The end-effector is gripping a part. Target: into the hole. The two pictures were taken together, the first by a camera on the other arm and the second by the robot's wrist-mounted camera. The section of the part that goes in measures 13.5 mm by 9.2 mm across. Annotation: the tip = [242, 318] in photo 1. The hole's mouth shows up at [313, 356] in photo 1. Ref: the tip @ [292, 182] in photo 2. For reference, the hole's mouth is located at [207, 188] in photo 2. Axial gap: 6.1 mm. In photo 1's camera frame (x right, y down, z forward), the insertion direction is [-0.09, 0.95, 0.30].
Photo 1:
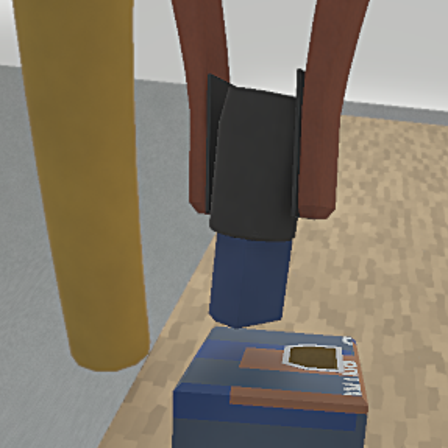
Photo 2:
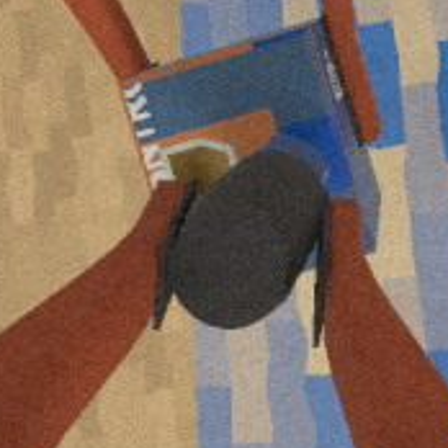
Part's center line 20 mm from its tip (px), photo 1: [254, 216]
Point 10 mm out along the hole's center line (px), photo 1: [317, 307]
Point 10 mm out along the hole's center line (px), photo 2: [194, 202]
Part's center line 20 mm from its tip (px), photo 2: [266, 216]
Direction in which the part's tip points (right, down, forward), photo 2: [0.14, -0.07, 0.99]
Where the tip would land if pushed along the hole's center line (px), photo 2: [296, 174]
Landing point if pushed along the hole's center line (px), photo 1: [240, 348]
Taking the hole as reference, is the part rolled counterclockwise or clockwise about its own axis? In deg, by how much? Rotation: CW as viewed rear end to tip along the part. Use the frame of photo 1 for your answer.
35° clockwise
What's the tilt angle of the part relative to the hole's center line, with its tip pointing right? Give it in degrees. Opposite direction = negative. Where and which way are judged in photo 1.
-4
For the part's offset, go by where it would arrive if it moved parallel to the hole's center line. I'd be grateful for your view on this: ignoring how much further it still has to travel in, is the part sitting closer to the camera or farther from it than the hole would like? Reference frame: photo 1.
farther
